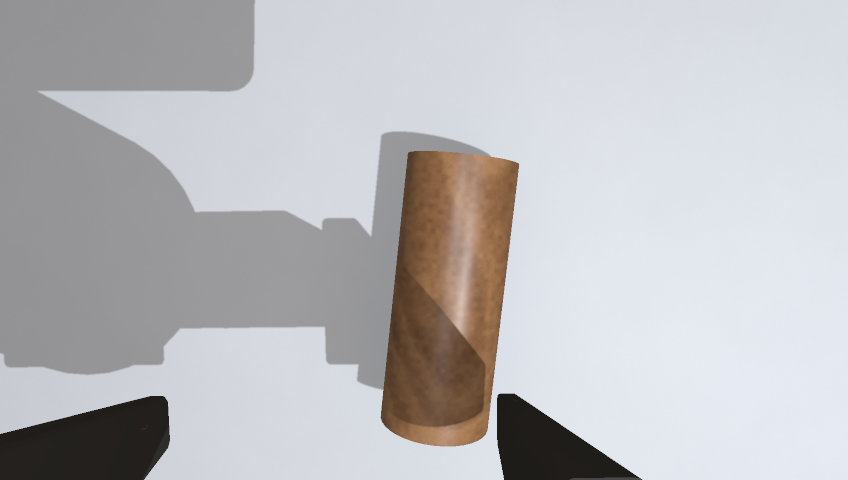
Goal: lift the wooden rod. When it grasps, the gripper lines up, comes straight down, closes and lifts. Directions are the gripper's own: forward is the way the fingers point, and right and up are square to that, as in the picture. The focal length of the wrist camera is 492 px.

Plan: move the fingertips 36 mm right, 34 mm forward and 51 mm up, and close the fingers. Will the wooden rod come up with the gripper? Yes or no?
Yes

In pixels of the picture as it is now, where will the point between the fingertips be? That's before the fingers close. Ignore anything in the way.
(456, 226)
